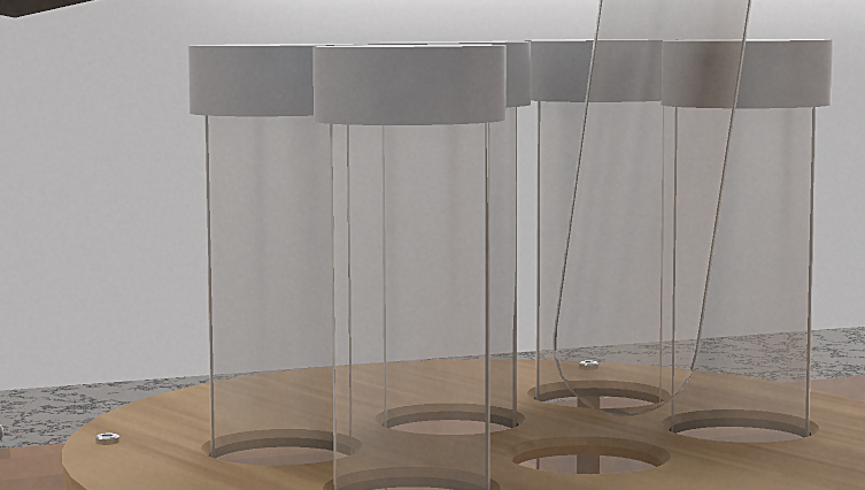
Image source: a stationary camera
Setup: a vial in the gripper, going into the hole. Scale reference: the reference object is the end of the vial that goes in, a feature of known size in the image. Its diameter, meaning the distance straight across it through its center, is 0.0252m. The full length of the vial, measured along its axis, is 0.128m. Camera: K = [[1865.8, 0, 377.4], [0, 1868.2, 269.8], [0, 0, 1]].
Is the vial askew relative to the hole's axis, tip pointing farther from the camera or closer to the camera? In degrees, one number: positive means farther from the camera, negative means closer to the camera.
1.4

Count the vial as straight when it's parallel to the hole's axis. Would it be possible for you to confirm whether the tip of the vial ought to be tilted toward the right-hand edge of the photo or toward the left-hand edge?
It ought to be tilted toward the right-hand edge.

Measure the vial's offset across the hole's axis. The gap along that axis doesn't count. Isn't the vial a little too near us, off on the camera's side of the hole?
No

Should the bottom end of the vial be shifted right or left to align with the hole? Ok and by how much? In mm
4.9 mm left

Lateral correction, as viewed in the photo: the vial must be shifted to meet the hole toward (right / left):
Left

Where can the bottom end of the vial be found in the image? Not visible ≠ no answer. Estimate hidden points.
[615, 412]

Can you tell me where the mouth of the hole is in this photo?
[587, 454]

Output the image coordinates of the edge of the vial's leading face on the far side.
[615, 409]

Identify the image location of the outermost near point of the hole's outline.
[586, 472]

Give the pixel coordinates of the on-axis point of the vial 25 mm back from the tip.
[635, 272]

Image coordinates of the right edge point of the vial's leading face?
[629, 414]

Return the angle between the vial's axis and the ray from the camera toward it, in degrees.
76.9

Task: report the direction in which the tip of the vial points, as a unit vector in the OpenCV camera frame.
[-0.12, 0.98, 0.17]

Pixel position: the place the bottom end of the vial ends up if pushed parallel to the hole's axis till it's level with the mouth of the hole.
[615, 450]
